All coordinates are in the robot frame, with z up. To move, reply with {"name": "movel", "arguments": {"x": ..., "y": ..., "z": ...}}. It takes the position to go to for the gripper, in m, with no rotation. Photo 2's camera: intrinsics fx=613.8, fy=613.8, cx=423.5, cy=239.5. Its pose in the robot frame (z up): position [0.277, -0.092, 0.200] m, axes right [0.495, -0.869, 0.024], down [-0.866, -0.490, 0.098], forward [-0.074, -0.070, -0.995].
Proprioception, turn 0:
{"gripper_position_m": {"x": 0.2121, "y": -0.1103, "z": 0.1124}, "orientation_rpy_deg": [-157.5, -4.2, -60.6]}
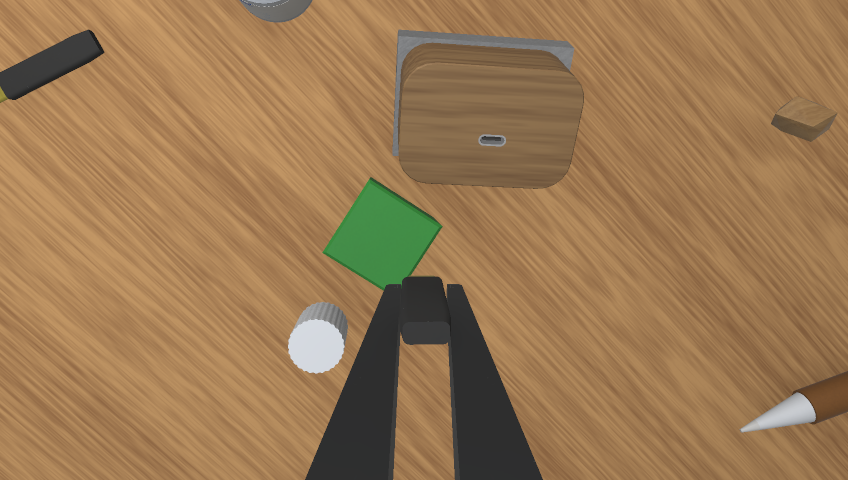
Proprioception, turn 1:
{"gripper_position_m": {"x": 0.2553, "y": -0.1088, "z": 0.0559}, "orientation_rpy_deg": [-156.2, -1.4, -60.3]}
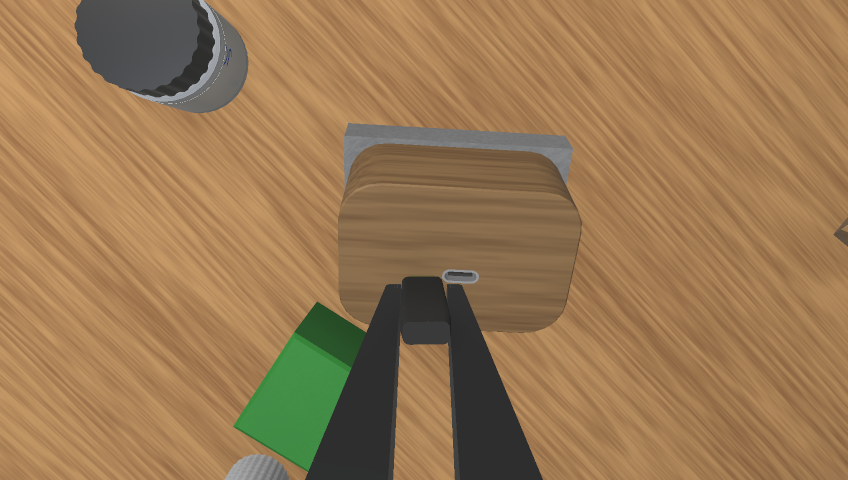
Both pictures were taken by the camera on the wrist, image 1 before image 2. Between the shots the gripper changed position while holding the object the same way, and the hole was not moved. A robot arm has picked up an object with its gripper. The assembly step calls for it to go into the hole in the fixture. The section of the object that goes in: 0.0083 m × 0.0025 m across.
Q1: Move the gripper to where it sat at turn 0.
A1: {"name": "movel", "arguments": {"x": 0.2121, "y": -0.1103, "z": 0.1124}}
